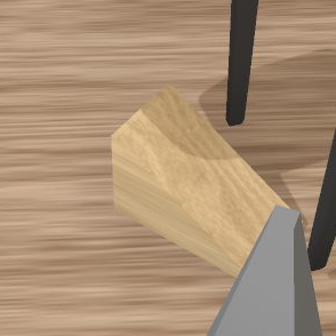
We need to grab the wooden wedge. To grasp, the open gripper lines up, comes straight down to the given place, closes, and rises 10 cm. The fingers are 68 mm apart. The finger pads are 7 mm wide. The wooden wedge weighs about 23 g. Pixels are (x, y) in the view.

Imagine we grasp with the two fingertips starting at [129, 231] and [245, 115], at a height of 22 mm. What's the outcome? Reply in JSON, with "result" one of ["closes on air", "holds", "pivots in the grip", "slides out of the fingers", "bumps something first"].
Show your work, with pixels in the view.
Way in: clear.
The fingers overlap it by 5 mm from their tips.
Width at the pads: 31 mm
Once gripped, the pads press on it head-on.
Weight: about 23 g
Center of mass: [189, 183], 1 mm horizontally from the middle of where it's gripped
The pads can hold that.
Answer: {"result": "holds"}
